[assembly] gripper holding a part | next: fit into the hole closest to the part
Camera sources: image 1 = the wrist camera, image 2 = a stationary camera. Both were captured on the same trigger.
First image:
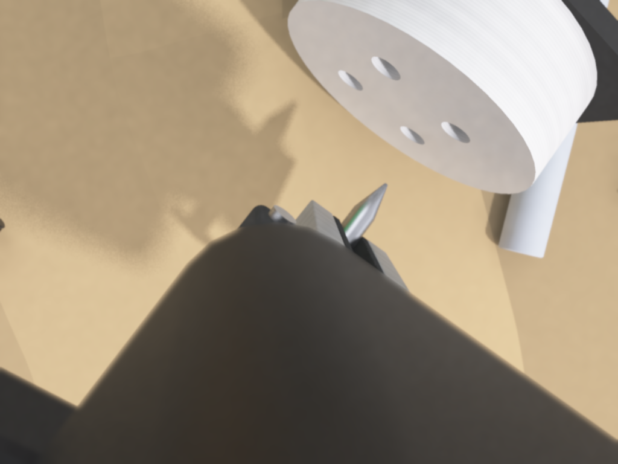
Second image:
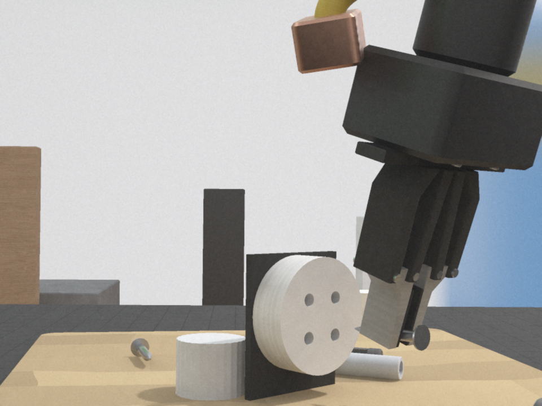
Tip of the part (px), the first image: (386, 184)
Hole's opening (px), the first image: (412, 135)
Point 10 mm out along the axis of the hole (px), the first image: (389, 167)
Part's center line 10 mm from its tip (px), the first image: (361, 217)
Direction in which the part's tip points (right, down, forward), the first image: [0.61, -0.79, 0.09]
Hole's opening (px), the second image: (335, 334)
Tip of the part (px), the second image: (355, 328)
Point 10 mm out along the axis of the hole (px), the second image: (348, 337)
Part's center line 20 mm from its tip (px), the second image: (382, 332)
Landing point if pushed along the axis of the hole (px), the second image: (335, 325)
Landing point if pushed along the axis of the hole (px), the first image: (422, 134)
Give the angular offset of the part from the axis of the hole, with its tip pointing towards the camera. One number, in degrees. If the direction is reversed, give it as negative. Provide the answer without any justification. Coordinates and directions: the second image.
-2
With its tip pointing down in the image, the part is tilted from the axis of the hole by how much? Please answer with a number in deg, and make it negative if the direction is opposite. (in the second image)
1
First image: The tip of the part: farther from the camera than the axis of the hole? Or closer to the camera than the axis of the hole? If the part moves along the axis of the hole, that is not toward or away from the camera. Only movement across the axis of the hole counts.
Closer
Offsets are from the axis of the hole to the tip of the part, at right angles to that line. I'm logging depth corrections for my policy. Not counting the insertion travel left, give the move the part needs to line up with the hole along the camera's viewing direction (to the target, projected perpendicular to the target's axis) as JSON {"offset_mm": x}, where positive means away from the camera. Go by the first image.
{"offset_mm": 4.9}
